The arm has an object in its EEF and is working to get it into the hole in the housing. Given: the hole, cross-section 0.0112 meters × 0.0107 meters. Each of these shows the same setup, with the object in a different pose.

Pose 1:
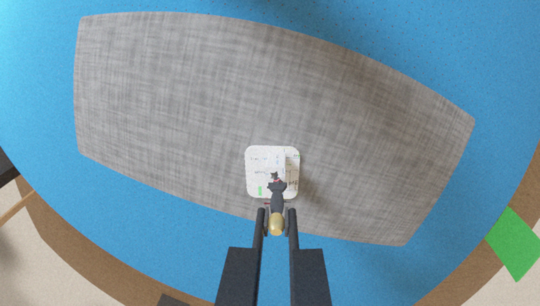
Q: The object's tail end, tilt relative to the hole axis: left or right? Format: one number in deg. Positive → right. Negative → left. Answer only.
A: +2
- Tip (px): x=277, y=178
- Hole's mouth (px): x=275, y=175
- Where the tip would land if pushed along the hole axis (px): x=277, y=178

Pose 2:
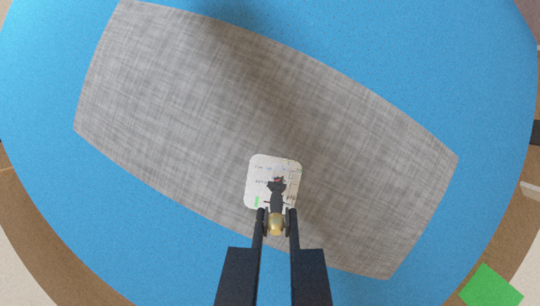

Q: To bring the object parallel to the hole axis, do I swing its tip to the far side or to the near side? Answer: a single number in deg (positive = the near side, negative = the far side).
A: -15

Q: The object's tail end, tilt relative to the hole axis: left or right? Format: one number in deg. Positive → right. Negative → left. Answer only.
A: -2
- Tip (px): x=277, y=178
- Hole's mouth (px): x=280, y=180
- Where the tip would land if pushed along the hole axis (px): x=277, y=177

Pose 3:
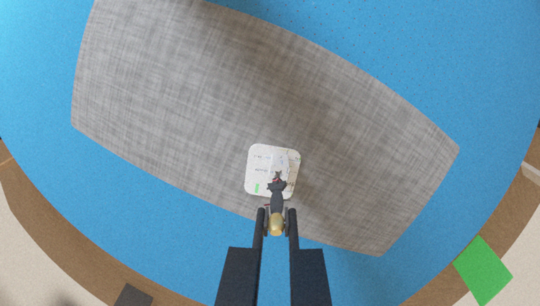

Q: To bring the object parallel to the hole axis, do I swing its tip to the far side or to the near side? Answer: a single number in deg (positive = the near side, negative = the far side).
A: -3

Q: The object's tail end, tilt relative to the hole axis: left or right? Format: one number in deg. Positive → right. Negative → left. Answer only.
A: 0
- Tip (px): x=277, y=178
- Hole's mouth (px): x=278, y=174
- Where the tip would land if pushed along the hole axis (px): x=277, y=172
